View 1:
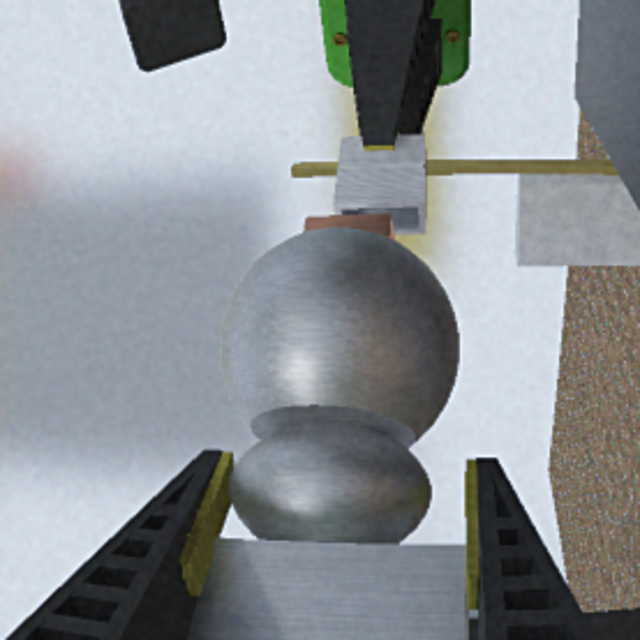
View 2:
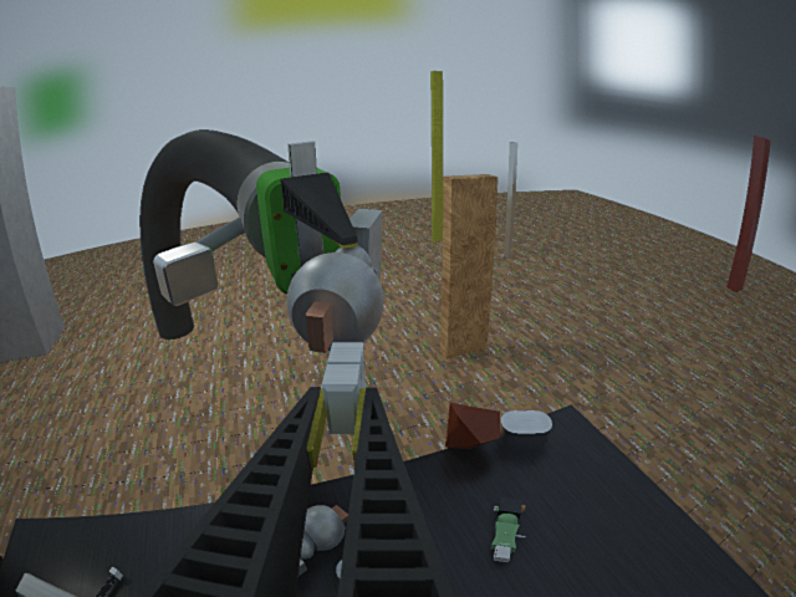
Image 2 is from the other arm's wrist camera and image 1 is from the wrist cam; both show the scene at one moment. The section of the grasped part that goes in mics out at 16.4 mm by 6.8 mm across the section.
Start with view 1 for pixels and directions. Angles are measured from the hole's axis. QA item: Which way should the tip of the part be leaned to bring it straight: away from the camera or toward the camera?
The tip should be leaned 9° away from the camera.
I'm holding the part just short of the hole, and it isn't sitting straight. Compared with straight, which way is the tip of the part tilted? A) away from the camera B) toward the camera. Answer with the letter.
B
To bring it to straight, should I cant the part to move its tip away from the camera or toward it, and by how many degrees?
Tip away from the camera, 9°
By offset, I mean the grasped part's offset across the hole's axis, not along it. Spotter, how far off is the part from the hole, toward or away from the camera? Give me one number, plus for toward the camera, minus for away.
+13.2 mm
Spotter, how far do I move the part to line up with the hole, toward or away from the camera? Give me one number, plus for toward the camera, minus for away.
-13.2 mm
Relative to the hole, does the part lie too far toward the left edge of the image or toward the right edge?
It lies too far toward the left edge.
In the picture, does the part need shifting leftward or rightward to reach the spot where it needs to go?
It needs shifting rightward.
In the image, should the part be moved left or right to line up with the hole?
Right
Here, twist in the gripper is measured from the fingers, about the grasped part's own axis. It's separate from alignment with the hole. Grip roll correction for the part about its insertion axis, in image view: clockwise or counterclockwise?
clockwise
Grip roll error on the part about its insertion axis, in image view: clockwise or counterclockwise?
counterclockwise
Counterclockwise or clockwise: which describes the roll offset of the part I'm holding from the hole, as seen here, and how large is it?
Counterclockwise, 3°.
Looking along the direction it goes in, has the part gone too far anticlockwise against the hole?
Yes
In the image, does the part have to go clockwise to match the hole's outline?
Yes.
